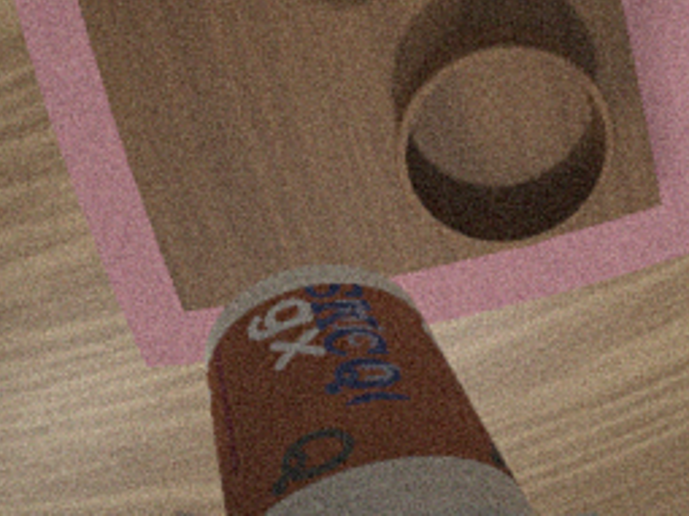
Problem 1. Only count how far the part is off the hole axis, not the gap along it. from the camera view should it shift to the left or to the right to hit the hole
to the right
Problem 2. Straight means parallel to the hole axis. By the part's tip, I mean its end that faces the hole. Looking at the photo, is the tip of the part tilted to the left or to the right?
To the left.
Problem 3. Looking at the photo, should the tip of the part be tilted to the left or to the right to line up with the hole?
To the right.
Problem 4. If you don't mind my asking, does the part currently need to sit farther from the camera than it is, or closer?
closer
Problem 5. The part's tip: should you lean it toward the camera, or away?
away
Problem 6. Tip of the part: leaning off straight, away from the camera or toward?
Toward
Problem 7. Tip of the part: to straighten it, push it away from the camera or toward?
Away
